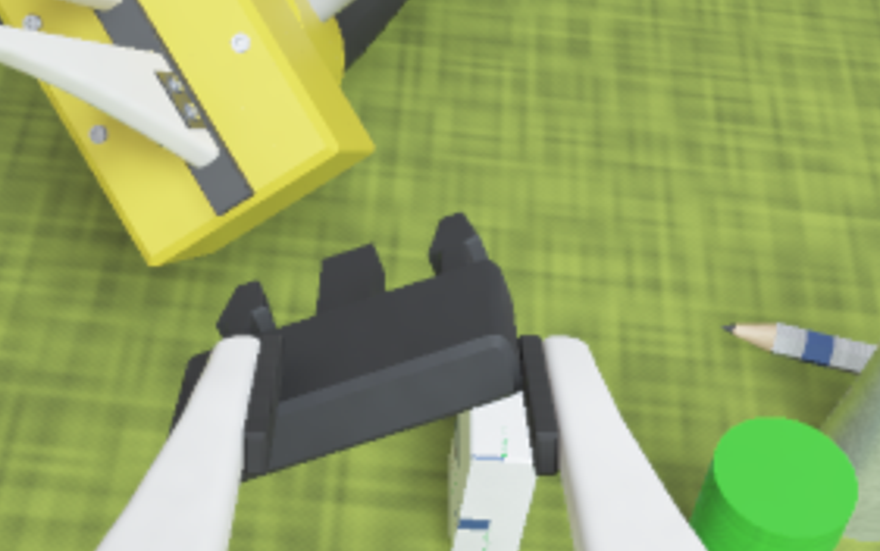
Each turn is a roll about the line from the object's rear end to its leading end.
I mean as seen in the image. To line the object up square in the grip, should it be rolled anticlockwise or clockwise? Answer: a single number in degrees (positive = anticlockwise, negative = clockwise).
-20

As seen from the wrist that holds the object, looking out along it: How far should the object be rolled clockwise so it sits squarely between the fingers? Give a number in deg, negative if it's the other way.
20

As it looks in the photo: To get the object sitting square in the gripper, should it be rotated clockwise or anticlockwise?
Clockwise
